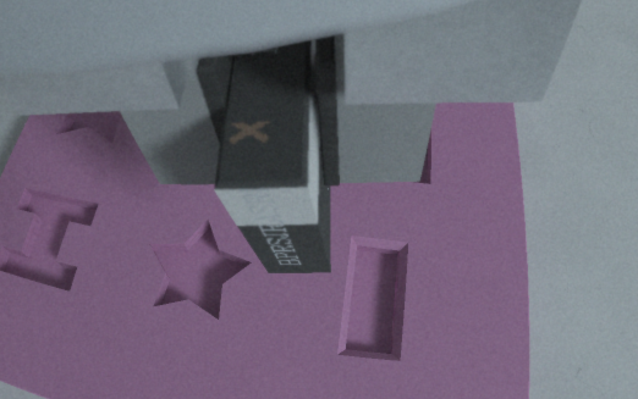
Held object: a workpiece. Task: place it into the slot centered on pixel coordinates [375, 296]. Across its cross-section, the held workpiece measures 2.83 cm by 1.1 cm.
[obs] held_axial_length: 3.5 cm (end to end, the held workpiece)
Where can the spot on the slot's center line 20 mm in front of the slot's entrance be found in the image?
[387, 273]
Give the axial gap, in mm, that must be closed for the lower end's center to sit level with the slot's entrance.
42 mm
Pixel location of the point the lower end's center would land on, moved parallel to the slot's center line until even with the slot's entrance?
[300, 271]
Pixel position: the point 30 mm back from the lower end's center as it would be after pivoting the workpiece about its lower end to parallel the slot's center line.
[303, 105]
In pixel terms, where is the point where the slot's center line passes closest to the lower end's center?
[406, 236]
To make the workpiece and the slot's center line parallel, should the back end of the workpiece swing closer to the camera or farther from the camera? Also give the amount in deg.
Farther, 3 degrees
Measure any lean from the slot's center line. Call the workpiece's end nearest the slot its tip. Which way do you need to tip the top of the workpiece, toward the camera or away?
away
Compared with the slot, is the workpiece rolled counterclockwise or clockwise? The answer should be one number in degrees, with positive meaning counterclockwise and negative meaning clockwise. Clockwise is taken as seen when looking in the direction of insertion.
7
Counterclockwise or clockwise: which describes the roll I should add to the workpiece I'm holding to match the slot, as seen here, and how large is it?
Clockwise, 7°.
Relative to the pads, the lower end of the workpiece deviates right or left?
Right
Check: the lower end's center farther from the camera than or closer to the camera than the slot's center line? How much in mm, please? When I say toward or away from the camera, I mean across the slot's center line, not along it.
Farther, 2 mm
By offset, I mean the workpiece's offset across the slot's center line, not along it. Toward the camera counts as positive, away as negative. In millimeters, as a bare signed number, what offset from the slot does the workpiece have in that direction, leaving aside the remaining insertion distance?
-2
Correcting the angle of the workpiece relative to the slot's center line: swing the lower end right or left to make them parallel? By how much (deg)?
Left, 7 degrees
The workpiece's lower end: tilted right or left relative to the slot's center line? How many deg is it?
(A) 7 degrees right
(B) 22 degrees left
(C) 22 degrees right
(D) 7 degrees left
A
